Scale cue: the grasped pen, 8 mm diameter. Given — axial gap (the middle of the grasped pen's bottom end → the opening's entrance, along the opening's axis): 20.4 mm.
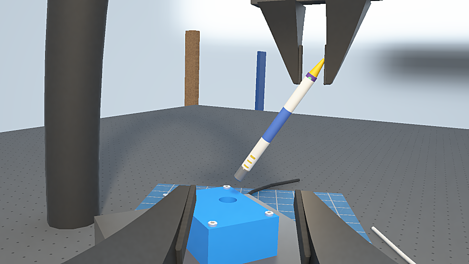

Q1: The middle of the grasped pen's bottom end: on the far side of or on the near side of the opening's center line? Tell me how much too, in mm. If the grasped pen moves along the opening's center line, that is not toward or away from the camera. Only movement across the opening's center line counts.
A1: Hard to tell from this view: probably between 10.0 mm to the near side and 1.0 mm to the far side. A closer look or another angle would help.
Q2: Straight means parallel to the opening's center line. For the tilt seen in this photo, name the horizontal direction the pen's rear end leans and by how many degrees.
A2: Right, 31°
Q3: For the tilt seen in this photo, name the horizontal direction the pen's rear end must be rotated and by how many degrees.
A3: Left, 31°
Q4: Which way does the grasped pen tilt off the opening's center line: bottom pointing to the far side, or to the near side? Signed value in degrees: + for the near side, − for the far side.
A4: -10
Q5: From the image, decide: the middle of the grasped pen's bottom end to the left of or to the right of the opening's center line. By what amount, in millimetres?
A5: Right, 7.4 mm
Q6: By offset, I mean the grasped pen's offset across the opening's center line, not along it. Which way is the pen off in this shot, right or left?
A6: It's off to the right.
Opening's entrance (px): (227, 199)
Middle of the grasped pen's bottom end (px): (237, 178)
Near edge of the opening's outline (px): (227, 202)
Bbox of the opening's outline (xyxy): [218, 196, 236, 202]
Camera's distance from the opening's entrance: 33.5 cm
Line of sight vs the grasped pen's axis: 68 deg
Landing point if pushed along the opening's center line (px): (236, 203)
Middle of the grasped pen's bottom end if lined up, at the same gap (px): (228, 176)
